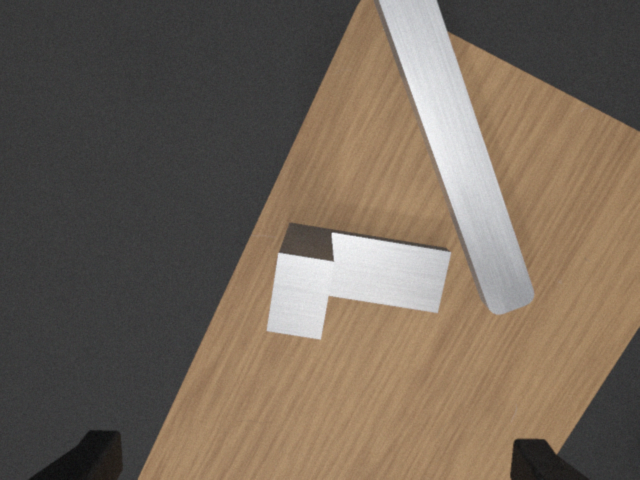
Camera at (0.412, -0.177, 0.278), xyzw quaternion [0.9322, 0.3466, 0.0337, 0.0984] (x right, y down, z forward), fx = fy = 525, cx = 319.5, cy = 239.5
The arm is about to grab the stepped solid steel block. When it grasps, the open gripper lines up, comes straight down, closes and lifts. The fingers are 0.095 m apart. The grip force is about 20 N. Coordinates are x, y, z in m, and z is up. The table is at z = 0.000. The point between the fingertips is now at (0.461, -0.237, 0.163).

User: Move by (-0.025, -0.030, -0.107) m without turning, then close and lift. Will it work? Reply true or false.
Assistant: false
